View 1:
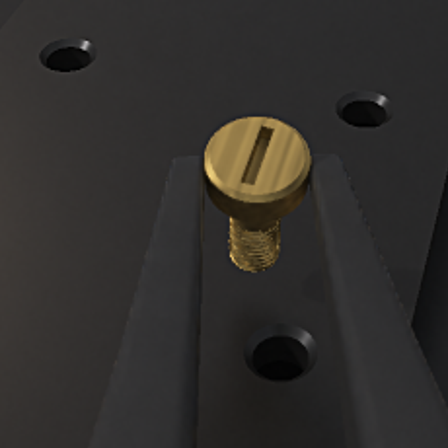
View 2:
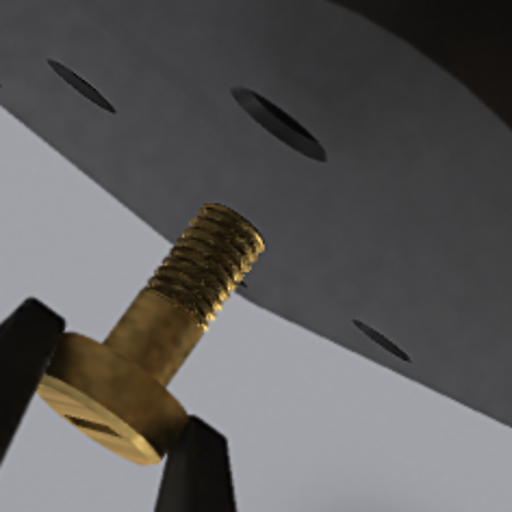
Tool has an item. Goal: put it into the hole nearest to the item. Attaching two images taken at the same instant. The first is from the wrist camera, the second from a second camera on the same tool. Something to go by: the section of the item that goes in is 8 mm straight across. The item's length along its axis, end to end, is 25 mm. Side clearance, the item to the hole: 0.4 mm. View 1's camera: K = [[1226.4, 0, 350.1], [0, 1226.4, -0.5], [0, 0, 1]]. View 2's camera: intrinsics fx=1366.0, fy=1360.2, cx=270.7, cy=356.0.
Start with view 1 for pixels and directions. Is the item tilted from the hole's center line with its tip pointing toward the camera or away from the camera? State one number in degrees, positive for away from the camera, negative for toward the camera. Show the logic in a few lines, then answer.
Tip at [254, 251]
20 mm back along its center line: [256, 177]
If it were straight, that would be at [255, 155]
The difference has a component of 19.4 px toward the camera
At about 4.57 px/mm, that's 19.4 / 4.57 = 4.2 mm
Its tail end leans asin(4.2 / 20) = 12° that way, so its tip points away from the camera
=> 12
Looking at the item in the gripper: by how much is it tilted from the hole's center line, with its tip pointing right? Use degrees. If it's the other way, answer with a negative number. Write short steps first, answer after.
Tip at [254, 251]
20 mm back along its center line: [256, 177]
If it were straight, that would be at [255, 155]
The difference has a component of 2.0 px right
At about 6.8 px/mm, that's 2.0 / 6.8 = 0.3 mm
Its tail end leans asin(0.3 / 20) = 1° that way, so its tip points left
=> -1
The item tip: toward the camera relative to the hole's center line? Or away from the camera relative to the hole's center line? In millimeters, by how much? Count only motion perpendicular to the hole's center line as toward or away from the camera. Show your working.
View 1: tip at [254, 251], hole at [280, 352]
View 2: tip at [234, 225], hole at [278, 124]
Let g be the gap along the axis, d the offset away from view 1's camera, and s the offset to the right in view 1
s ≈ -4.4 mm
In view 1 it looks 15.2 mm out along the axis: 0.64 g + 0.77 d + 0.01 s = 15.2
In view 2 it looks 11.0 mm out along the axis: 0.98 g + 0.21 d - 0.03 s = 11.0
Solving: g = 8.3 mm, d = 12.9 mm
=> away, 12.9 mm
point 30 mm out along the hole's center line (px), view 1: [285, 209]
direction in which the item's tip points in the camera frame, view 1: [-0.07, 0.69, 0.72]
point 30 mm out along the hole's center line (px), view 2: [85, 382]
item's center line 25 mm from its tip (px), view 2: [94, 421]
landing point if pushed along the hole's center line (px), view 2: [282, 161]
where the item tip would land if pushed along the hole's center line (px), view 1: [254, 288]
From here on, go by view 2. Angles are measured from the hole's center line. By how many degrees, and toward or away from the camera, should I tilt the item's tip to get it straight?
12 degrees, toward the camera.
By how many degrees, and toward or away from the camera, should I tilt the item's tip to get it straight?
12 degrees, toward the camera.
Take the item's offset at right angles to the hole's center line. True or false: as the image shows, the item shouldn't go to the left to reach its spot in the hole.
False
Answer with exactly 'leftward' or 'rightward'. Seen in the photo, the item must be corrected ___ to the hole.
leftward
